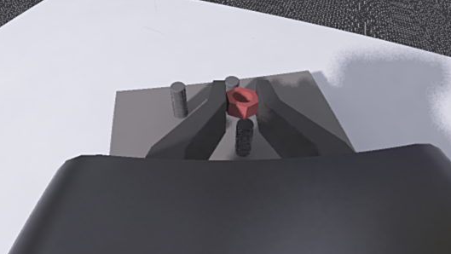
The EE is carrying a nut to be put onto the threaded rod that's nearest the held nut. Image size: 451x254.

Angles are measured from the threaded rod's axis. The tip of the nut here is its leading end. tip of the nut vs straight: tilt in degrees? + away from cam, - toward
-9°
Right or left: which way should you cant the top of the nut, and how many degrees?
Left, 5 degrees
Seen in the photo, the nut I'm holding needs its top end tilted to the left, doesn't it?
Yes
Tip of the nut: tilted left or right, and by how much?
Left by 5°
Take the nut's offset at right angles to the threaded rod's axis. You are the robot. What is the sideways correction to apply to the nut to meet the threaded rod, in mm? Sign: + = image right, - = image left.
+2.6 mm
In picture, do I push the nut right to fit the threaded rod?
Yes
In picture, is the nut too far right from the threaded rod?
No
